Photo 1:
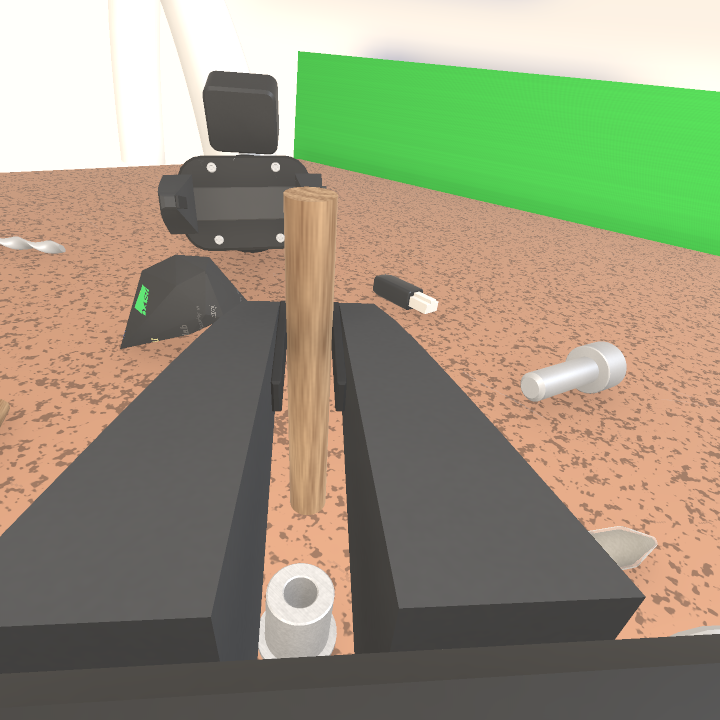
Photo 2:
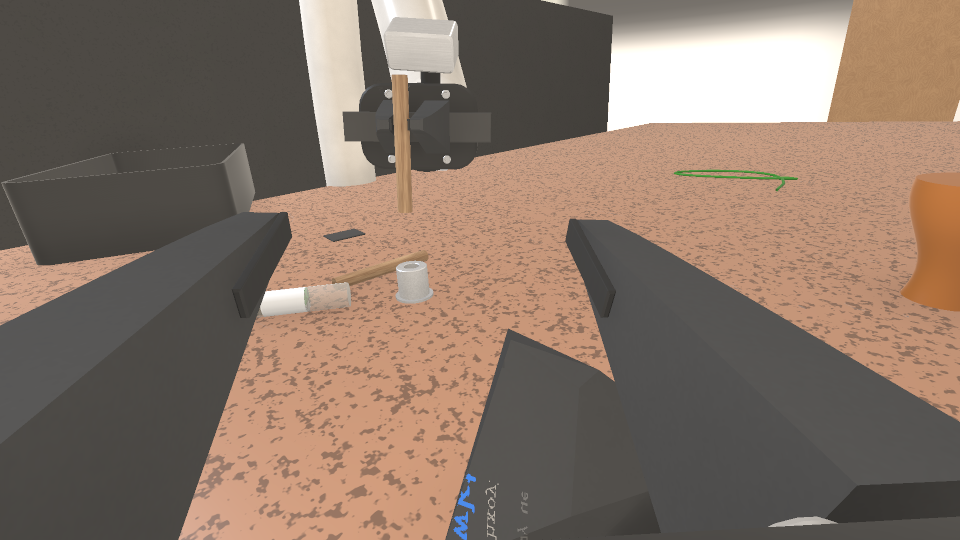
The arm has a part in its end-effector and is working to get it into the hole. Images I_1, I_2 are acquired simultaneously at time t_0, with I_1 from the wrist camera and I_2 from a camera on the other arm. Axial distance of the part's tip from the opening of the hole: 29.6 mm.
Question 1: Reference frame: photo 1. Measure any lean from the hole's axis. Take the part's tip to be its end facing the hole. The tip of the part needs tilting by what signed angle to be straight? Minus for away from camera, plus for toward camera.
+5°
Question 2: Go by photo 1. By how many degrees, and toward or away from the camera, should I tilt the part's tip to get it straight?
5 degrees, toward the camera.
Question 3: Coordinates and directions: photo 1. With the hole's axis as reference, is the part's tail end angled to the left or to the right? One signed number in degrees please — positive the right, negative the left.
-3
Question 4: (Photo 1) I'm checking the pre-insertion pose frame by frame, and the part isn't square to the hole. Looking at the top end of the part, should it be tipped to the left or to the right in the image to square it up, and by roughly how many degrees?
To the right, about 3°
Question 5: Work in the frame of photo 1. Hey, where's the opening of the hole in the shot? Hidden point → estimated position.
(300, 591)
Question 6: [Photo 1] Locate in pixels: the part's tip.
(307, 500)
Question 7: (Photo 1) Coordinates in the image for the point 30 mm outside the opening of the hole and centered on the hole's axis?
(308, 501)
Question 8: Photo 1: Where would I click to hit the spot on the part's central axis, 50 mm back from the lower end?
(309, 285)
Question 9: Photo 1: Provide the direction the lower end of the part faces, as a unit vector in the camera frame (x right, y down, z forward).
[-0.07, 0.83, 0.56]
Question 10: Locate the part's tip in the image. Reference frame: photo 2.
(405, 211)
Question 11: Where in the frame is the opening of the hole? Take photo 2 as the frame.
(411, 265)
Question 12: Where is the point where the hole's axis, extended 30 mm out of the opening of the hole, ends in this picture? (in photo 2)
(405, 210)
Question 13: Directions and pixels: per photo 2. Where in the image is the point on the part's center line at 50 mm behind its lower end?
(400, 106)
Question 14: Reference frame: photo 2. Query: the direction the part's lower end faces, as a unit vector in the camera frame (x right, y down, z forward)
[-0.01, 0.96, 0.29]
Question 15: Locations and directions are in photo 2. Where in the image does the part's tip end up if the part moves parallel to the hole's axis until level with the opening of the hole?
(411, 266)
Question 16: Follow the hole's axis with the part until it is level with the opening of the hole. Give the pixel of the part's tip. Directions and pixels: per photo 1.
(300, 588)
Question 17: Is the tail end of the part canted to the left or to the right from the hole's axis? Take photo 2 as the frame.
right
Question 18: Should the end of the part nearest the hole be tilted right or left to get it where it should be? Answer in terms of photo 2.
right
